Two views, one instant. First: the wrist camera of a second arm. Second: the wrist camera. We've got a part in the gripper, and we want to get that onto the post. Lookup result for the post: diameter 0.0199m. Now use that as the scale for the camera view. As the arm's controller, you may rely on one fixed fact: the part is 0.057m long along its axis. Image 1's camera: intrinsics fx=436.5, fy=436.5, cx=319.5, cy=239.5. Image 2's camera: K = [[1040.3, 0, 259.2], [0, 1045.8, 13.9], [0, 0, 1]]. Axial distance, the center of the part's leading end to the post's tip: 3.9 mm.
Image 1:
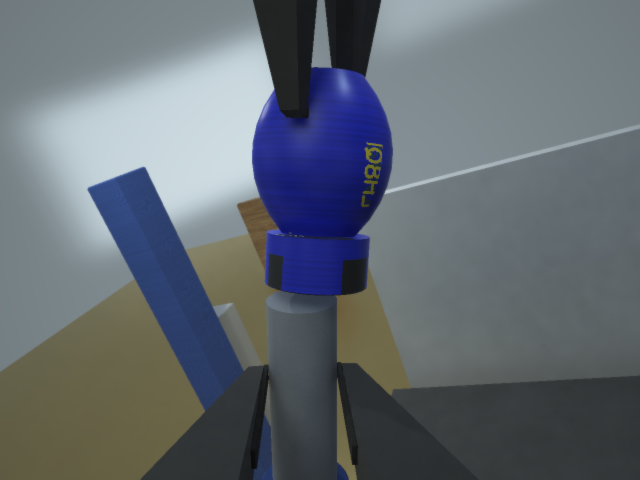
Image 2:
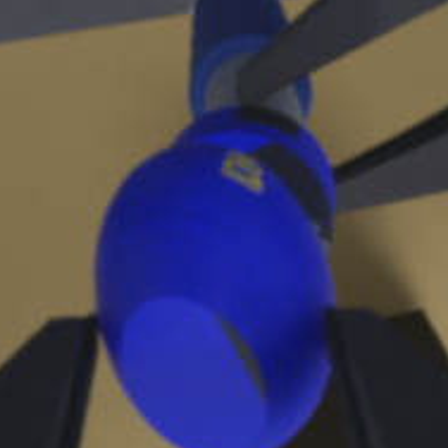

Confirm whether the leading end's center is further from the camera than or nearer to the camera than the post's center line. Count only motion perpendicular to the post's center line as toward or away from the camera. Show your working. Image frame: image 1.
Image 1: leading end at [315, 284], post at [301, 299]
Image 2: leading end at [246, 189], post at [266, 196]
Let g be the gap along the axis, d the offset away from image 1's camera, and s the offset to the right in image 1
s ≈ 4.0 mm
In image 1 it looks 4.2 mm out along the axis: 0.93 g + 0.36 d - 0.01 s = 4.2
In image 2 it looks -3.0 mm across the axis (right is positive): -0.95 d - 0.32 s = -3.0
Solving: g = 3.9 mm, d = 1.8 mm
Answer: Further
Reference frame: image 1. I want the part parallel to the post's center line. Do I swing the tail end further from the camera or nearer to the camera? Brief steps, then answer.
If it were straight, the part would be seen about 71° from end-on
It's seen about 79° from end-on
Its tail end leans 79 - 71 = 8° further from the camera, so its leading end points nearer to the camera
Answer: Nearer
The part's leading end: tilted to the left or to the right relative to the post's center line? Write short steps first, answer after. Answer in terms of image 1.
Leading end at [315, 284]
50 mm back along its center line: [325, 102]
If it were straight, that would be at [313, 98]
The difference has a component of 12.4 px to the right
At about 3.8 px/mm, that's 12.4 / 3.8 = 3.3 mm
Its tail end leans asin(3.3 / 50) = 4° that way, so its leading end points to the left
Answer: Left
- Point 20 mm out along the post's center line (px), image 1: [300, 229]
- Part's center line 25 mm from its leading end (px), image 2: [228, 254]
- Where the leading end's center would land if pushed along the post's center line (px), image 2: [245, 180]
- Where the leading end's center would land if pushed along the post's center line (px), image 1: [315, 297]
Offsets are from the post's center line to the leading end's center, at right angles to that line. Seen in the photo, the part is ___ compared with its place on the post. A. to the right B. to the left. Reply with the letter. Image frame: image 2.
B
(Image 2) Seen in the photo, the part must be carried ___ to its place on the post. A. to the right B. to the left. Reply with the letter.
A
